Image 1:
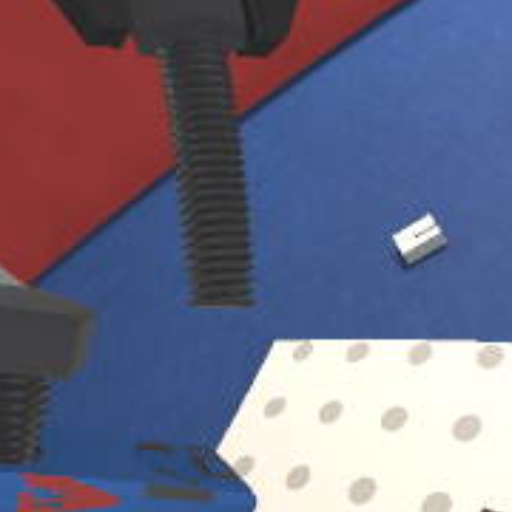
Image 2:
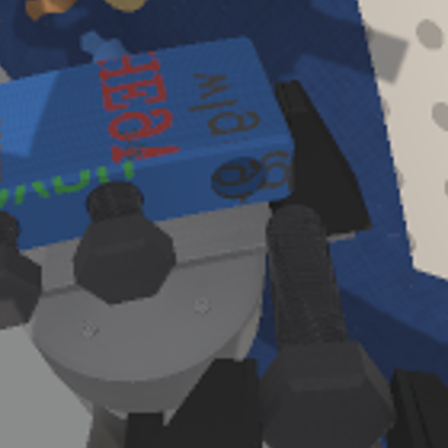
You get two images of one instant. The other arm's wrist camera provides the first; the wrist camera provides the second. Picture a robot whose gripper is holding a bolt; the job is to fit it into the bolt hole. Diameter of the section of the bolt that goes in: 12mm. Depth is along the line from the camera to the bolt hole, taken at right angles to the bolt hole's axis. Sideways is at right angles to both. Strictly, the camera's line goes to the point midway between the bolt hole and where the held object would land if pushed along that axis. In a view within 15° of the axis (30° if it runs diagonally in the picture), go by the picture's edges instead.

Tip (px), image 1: (222, 306)
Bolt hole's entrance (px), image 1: (171, 460)
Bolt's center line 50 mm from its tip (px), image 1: (186, 21)
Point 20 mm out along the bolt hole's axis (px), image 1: (204, 341)
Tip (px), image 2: (294, 228)
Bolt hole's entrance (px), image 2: (239, 178)
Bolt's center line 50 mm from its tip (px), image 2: (322, 406)
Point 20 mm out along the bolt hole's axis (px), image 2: (259, 242)
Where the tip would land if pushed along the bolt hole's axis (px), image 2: (265, 149)
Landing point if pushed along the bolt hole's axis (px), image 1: (184, 443)
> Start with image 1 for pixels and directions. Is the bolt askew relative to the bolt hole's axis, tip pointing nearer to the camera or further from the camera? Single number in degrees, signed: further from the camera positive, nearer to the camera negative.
-9
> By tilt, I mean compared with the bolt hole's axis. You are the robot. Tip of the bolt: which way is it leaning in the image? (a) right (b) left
a
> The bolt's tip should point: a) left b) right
a
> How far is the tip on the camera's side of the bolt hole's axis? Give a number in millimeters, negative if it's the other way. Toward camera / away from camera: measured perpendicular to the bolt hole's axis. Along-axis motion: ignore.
-10
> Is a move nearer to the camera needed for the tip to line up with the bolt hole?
Yes
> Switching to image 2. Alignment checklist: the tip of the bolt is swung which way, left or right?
right
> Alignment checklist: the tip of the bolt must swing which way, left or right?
left
